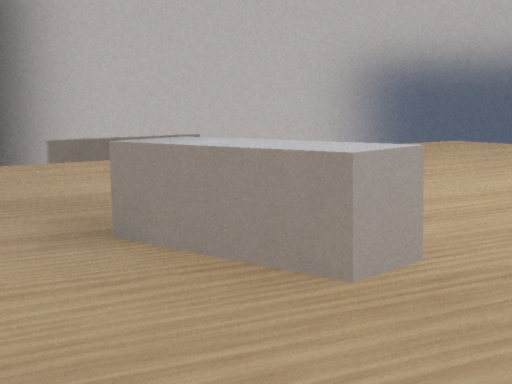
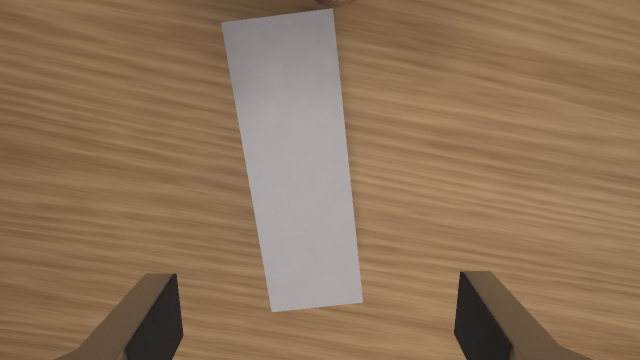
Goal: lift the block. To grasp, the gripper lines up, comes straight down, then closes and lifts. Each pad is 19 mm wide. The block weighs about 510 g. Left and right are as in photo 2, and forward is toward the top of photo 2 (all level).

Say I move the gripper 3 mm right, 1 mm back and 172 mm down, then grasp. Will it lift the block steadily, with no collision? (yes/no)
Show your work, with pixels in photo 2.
Open fingertips: [265, 158] and [378, 157]
Their height above the table: 15 mm
Way in: a finger hits the block at [257, 190].
Answer: no

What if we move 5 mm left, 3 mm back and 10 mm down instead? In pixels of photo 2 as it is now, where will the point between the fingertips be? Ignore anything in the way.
[303, 294]

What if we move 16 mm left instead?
[259, 304]

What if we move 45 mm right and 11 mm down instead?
[468, 283]

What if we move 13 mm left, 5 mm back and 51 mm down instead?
[286, 241]

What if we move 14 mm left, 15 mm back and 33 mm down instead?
[279, 288]

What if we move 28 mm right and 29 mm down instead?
[400, 254]

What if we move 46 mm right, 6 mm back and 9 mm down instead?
[474, 304]
